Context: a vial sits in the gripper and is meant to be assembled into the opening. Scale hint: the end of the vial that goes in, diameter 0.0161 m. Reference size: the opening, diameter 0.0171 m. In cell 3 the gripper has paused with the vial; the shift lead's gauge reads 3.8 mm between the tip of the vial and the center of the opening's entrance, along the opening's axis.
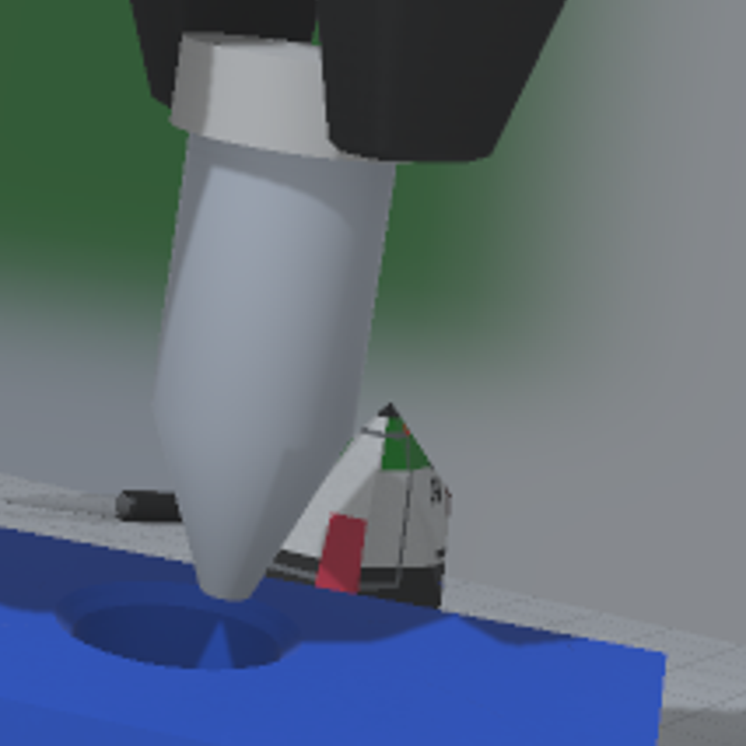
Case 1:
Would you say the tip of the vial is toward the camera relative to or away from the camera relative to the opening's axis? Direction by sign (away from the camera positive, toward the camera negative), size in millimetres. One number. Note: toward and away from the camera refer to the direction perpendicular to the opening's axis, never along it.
-2.3
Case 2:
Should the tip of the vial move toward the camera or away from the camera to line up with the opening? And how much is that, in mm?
away, 2.3 mm
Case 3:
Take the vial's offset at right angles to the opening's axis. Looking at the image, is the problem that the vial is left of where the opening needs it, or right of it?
It's right of it.
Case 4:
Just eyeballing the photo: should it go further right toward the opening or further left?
It should go further left.
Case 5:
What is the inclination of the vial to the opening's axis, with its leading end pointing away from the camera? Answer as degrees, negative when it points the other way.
1
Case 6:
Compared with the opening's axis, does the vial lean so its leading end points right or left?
left
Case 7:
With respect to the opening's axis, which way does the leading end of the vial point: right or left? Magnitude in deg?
left, 3°
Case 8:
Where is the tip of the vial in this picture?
(225, 591)
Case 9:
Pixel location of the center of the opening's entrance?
(178, 622)
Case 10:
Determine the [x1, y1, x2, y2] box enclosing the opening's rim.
[73, 587, 283, 662]
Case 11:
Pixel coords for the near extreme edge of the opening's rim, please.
(173, 660)
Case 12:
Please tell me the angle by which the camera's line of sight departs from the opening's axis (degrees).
71°
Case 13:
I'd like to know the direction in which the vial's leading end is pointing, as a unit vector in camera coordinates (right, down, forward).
[-0.14, 0.98, 0.13]
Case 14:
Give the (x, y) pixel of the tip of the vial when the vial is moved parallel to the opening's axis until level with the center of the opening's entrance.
(220, 637)
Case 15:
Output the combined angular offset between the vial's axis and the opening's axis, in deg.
3°
